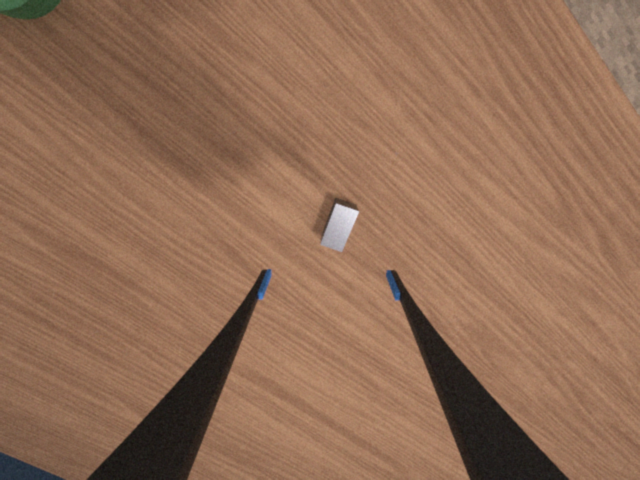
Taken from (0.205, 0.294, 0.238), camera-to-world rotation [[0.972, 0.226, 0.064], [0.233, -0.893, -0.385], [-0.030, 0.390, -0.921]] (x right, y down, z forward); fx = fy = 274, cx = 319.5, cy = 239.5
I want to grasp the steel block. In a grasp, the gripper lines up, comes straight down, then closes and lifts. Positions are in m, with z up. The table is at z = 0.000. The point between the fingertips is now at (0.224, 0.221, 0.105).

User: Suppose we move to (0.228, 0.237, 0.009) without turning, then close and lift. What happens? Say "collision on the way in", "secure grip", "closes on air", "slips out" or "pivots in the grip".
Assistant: slips out

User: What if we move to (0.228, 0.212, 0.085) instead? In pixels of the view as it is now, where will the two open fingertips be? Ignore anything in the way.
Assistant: (282, 269) and (382, 269)

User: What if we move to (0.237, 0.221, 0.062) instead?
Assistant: (302, 245) and (393, 245)

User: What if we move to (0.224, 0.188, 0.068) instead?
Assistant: (274, 284) and (360, 285)

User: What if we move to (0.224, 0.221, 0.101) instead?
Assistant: (272, 268) and (384, 269)
